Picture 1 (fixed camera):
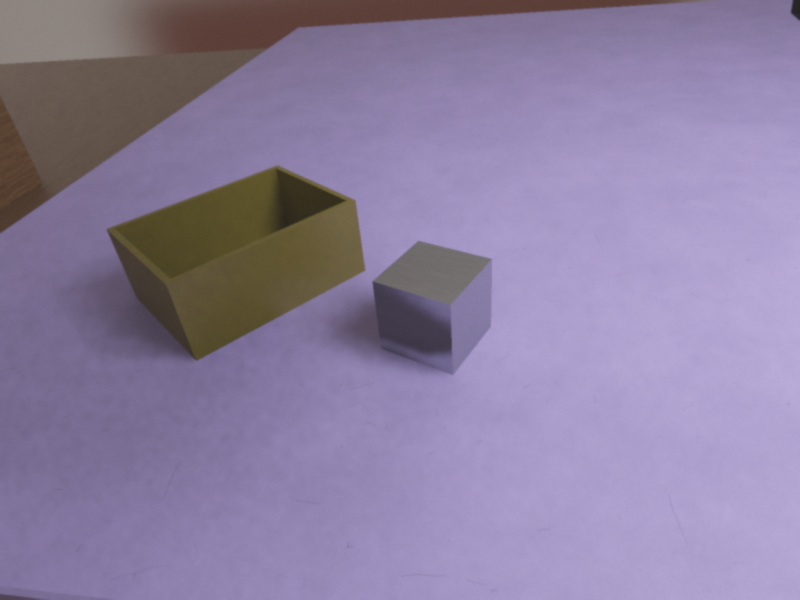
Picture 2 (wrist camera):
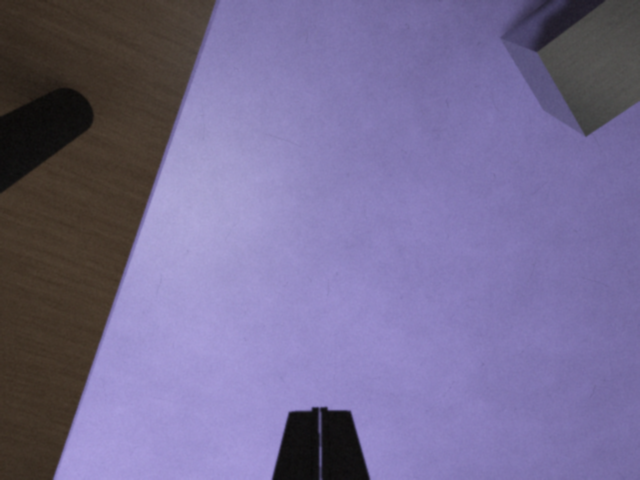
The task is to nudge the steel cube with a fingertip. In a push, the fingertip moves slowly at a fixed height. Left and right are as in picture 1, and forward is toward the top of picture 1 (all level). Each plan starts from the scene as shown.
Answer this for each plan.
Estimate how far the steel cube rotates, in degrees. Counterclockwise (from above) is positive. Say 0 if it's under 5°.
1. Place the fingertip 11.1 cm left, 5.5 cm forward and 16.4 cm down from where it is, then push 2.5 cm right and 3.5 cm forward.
45
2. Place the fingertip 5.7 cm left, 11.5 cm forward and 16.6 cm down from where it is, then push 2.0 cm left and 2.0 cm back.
-22
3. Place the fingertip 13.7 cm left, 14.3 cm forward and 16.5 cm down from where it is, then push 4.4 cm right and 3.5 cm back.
-44
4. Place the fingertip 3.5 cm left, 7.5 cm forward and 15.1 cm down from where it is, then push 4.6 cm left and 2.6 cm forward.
26
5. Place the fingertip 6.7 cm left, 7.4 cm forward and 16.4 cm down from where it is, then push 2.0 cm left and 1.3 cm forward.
0
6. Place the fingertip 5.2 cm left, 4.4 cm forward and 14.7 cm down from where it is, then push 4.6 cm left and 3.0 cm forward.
-27
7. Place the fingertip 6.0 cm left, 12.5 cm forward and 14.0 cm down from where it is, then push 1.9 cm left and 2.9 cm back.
-30
